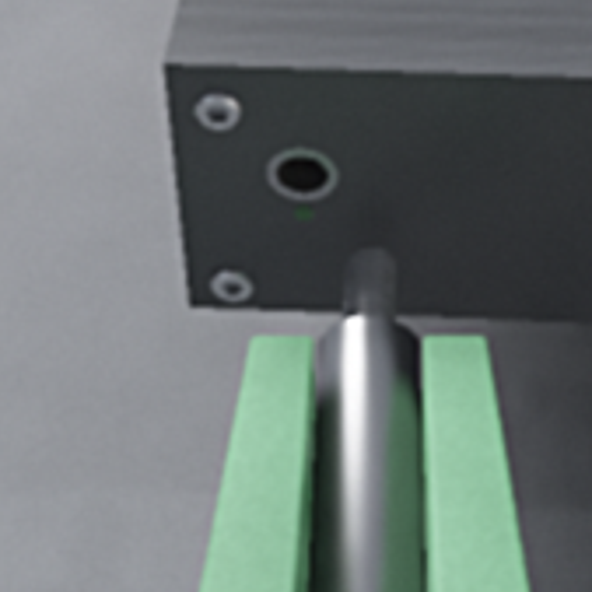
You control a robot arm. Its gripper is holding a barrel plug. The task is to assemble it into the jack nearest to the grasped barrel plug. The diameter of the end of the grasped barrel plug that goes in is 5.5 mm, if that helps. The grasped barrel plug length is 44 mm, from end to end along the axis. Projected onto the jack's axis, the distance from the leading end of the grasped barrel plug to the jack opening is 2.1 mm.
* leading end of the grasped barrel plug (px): [370, 257]
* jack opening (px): [302, 174]
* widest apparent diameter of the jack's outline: 54 px
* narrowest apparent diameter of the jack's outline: 38 px
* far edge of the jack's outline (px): [301, 193]
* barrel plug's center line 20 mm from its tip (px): [368, 432]
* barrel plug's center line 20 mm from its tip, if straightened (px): [359, 425]
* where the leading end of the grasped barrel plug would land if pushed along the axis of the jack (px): [371, 241]

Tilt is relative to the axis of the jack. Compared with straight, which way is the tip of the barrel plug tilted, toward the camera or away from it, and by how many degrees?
Toward the camera, 2.9°

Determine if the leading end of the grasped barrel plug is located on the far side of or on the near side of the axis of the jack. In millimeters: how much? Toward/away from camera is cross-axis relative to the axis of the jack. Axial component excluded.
9.5 mm to the far side

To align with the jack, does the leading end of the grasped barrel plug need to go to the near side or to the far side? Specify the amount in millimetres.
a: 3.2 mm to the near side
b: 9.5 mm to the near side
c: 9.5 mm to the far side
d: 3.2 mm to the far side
b

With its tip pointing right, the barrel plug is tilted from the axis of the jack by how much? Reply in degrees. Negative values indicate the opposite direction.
-2.8
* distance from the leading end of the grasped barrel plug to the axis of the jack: 12.5 mm
